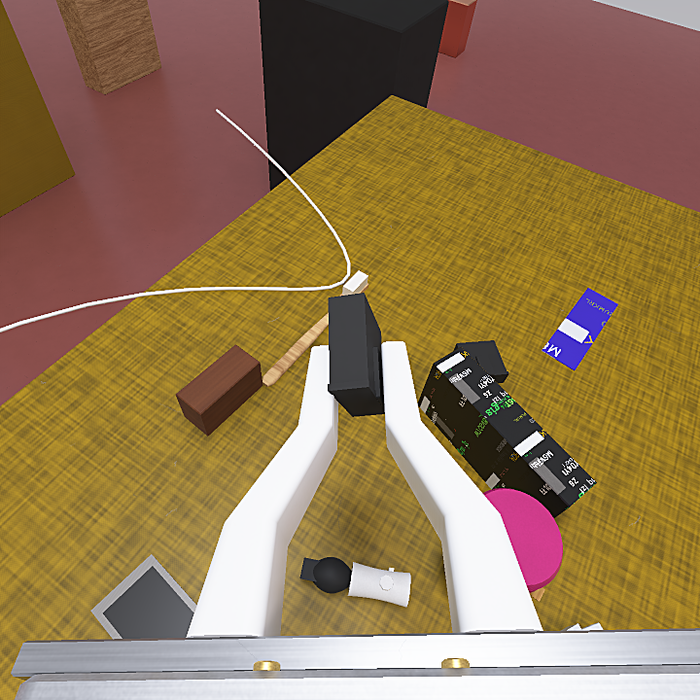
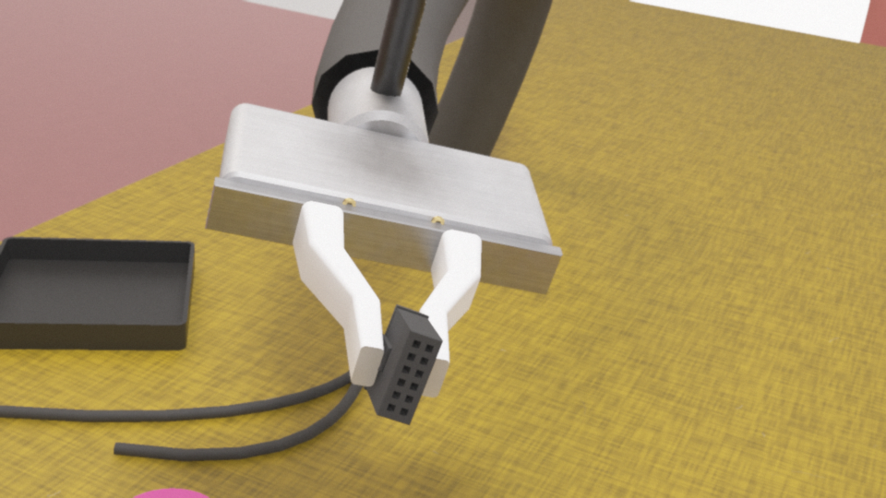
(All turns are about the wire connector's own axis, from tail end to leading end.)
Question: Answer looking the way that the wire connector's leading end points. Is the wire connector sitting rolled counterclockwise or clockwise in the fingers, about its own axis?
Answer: counterclockwise

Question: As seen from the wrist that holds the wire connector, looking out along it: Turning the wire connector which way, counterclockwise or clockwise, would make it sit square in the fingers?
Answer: clockwise

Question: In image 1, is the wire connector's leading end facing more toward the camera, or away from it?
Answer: away
